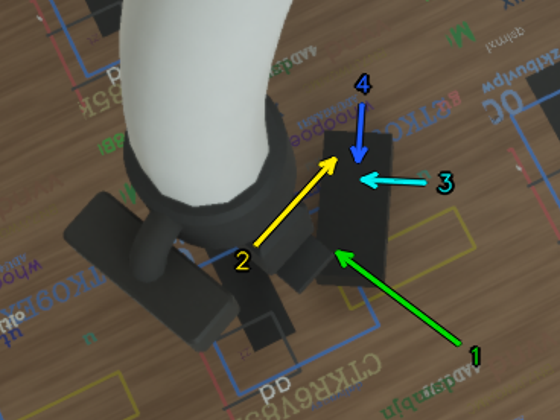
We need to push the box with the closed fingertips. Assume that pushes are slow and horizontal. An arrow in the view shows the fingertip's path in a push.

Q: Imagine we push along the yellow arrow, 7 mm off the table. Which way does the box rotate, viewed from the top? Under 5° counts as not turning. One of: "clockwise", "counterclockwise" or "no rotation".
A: clockwise
